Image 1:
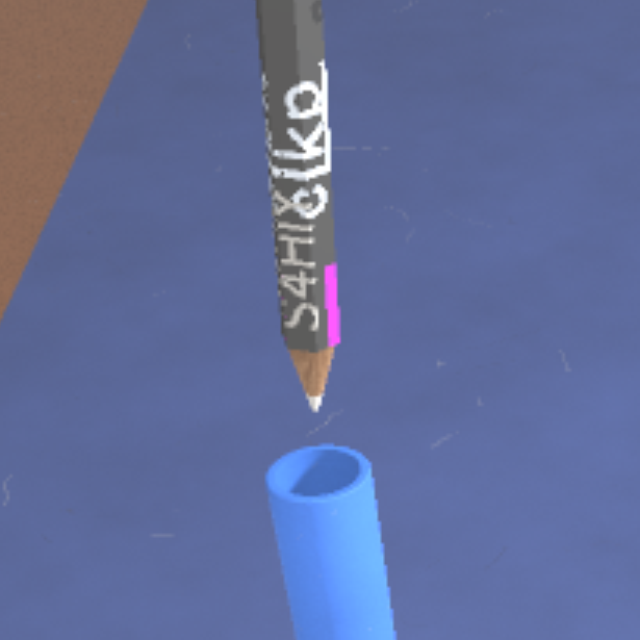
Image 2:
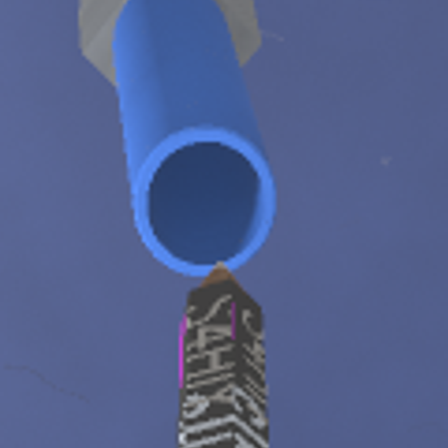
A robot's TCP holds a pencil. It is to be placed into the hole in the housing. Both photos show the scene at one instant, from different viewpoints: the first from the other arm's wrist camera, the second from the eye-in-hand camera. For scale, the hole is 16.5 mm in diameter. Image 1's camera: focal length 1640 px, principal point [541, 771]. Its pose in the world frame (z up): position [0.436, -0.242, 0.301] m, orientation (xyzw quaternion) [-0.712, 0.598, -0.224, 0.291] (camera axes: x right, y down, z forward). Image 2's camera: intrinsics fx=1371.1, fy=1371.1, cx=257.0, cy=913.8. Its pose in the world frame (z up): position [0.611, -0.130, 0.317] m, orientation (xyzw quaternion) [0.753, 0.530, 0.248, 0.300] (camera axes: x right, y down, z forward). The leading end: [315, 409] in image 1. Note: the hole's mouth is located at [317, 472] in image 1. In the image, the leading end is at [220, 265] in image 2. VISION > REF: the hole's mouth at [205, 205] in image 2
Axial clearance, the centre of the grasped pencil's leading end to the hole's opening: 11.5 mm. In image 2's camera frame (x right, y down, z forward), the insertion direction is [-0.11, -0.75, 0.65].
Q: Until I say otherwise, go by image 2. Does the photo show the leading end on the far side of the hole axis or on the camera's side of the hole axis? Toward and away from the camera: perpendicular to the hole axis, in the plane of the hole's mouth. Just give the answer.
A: Far side
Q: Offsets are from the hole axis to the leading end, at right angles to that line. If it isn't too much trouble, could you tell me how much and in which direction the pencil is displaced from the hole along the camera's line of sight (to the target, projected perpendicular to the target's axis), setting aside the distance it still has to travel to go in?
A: 3.4 mm away from the camera
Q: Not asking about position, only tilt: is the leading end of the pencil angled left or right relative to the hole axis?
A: Right
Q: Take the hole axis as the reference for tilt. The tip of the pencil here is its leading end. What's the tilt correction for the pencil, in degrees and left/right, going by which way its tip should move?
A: 5.3° left
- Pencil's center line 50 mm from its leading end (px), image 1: [297, 144]
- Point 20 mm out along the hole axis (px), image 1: [301, 377]
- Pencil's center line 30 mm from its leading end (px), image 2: [221, 382]
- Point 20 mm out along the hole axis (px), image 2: [219, 269]
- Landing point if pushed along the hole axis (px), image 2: [212, 229]
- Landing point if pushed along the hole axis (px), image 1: [324, 462]
